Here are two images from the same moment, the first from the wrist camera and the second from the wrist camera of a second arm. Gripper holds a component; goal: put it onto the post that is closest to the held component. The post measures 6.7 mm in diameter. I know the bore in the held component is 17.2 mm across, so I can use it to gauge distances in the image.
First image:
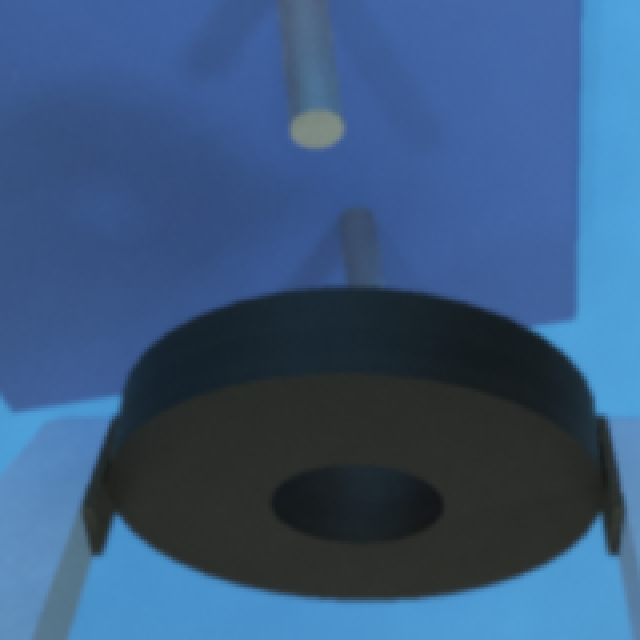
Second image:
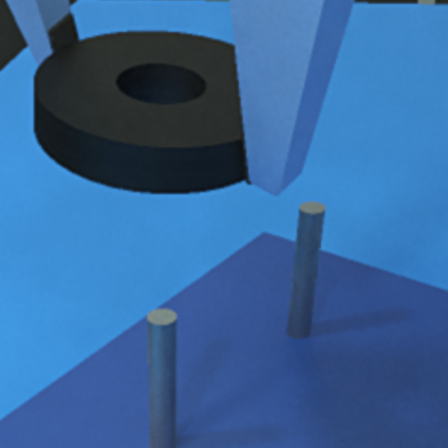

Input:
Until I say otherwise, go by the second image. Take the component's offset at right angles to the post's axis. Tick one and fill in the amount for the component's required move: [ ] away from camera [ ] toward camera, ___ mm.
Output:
Toward camera, 0.7 mm
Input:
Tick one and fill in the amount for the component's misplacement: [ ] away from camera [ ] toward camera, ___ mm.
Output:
Away from camera, 0.7 mm
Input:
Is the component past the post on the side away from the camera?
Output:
Yes
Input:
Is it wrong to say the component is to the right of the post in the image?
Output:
Yes
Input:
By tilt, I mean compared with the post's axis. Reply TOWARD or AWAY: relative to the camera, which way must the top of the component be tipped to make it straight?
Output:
AWAY
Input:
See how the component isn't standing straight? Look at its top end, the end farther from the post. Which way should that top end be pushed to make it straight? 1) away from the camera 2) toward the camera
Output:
1
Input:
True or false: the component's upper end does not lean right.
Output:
false
